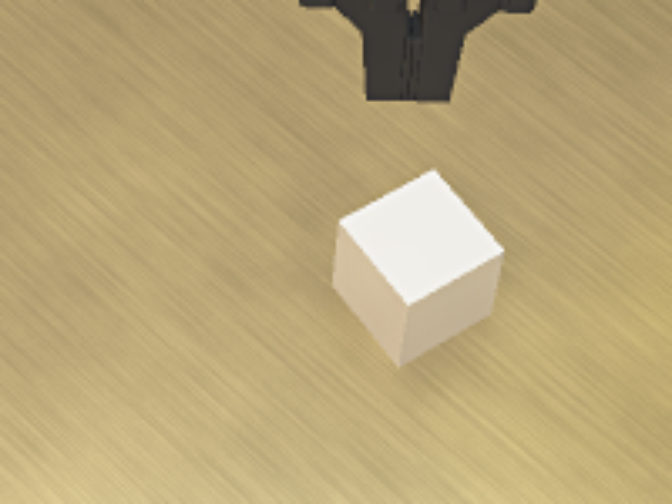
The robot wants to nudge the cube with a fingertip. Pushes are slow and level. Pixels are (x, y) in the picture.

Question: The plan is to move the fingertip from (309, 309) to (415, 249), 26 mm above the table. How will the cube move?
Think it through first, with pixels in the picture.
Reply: In the picture, it goes mostly right.
The center of mass is at (416, 268). Projected to the push's height, it's at (419, 247).
The push's line passes through the center of mass.
Pushing right, through the center of mass, slides it with almost no turn.
Answer: It slides along with almost no turn.
